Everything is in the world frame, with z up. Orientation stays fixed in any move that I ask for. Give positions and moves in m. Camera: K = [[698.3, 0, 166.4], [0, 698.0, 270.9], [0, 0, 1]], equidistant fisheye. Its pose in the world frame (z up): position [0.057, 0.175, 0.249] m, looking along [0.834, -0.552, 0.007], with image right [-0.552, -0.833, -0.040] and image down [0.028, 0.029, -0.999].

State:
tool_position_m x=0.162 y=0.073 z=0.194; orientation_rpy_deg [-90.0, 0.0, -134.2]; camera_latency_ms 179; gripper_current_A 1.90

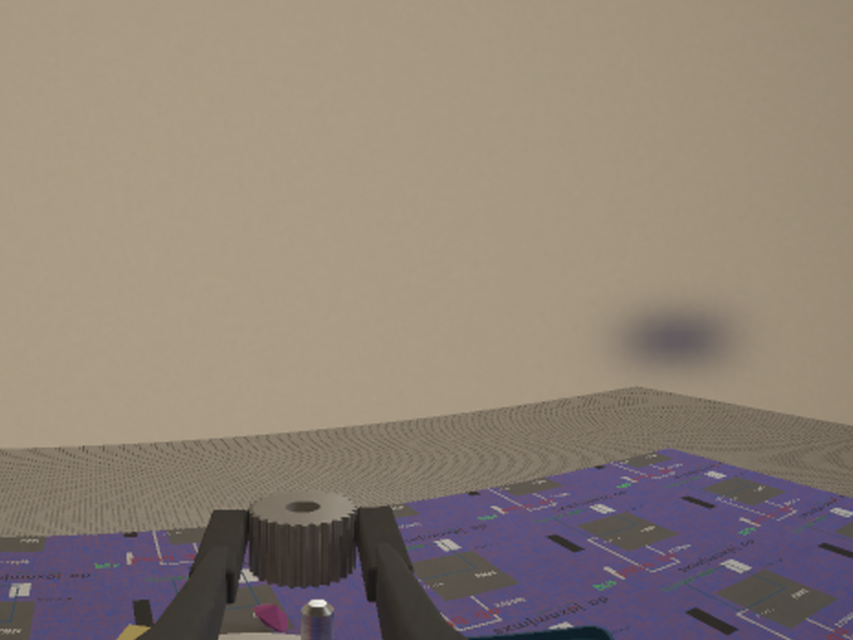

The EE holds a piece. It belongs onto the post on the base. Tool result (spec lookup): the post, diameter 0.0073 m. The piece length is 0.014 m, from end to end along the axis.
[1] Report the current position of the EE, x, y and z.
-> x=0.162 y=0.073 z=0.194
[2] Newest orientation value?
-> [-90.0, 0.0, -134.2]
